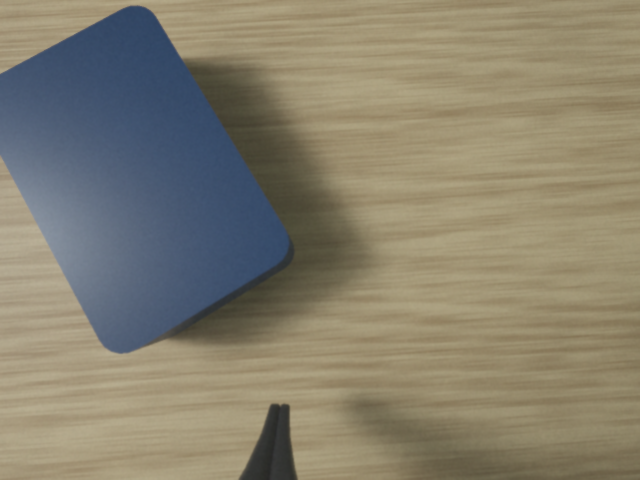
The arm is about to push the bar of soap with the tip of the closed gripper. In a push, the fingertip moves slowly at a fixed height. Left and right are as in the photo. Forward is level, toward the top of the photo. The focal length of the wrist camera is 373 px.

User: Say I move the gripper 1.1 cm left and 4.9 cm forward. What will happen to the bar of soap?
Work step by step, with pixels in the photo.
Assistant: The push goes from (280, 414) to (244, 236).
In the photo, it goes mostly up.
The center of mass is at (149, 182). Projected to the push's height, it's at (139, 175).
The push's line passes right of the center of mass.
Pushing up, right of the center of mass, turns it counterclockwise.
Answer: It slides, and turns counterclockwise by about 10° (seen from above).

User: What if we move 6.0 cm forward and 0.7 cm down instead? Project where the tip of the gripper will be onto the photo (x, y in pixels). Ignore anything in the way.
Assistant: (284, 202)
